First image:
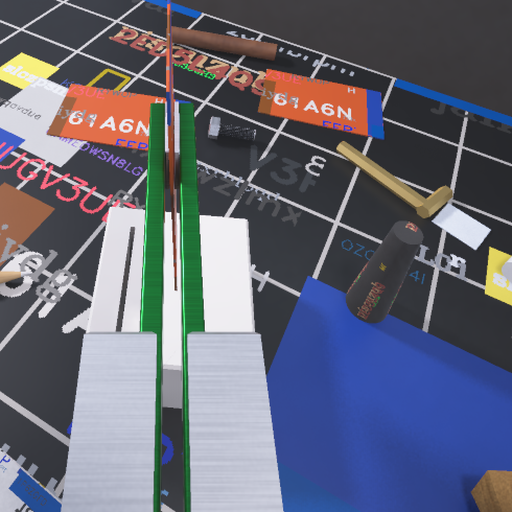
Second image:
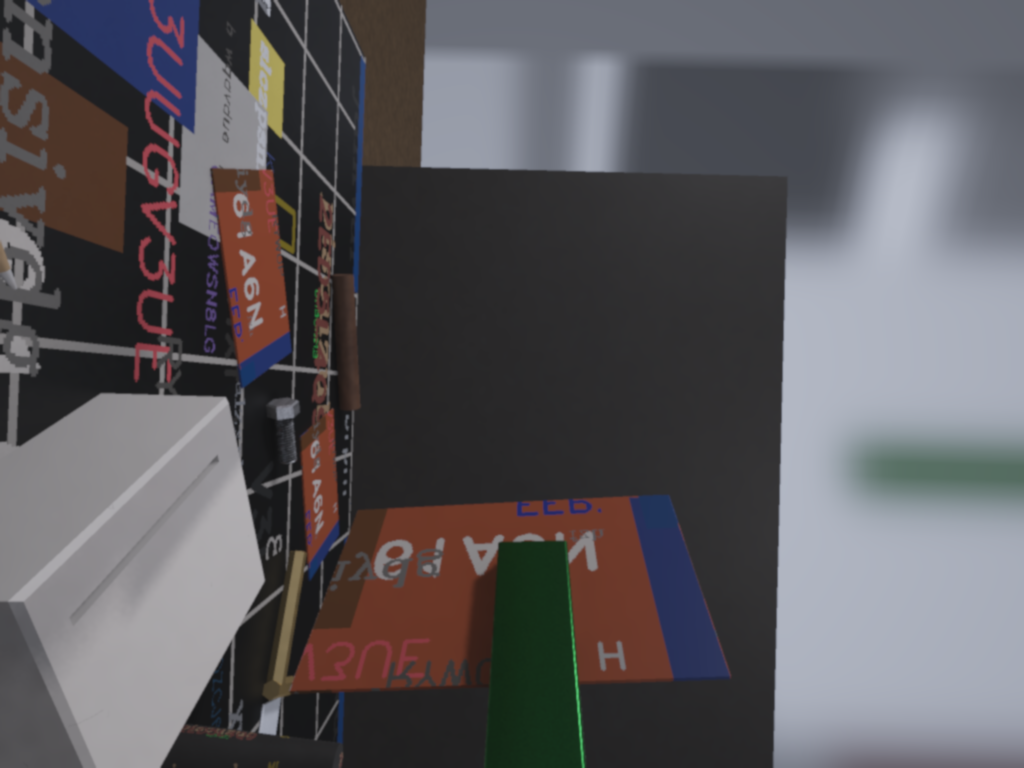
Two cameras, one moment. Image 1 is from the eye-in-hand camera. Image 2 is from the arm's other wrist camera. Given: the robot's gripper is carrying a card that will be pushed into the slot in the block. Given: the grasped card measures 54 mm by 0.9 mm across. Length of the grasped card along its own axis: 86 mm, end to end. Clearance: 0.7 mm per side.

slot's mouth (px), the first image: (125, 279)
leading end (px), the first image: (175, 227)
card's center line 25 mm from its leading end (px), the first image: (174, 182)
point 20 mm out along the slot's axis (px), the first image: (126, 251)
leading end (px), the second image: (329, 586)
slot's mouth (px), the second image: (158, 524)
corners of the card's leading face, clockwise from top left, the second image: (356, 513), (356, 515), (292, 687), (290, 684)
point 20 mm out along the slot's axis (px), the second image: (247, 527)
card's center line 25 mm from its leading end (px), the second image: (432, 581)
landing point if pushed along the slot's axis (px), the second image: (180, 581)
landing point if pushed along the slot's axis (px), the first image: (169, 280)

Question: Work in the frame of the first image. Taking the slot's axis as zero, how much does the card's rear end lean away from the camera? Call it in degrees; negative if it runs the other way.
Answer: 0

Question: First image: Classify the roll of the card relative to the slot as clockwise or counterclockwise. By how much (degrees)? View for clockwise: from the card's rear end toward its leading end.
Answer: 3° counterclockwise

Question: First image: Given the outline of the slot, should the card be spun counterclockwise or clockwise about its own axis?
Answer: clockwise

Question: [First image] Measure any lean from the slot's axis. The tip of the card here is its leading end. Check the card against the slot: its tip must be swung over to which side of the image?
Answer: Left

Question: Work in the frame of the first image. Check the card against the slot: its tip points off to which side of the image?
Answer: Right

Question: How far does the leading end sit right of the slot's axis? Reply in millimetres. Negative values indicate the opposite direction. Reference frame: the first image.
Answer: 18.3

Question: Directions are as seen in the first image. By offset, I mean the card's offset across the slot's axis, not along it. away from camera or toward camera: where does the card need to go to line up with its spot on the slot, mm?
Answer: toward camera, 1.2 mm

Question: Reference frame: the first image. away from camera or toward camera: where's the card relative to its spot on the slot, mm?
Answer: away from camera, 1.2 mm

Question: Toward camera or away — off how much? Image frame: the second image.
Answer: 13.5 mm away from the camera.
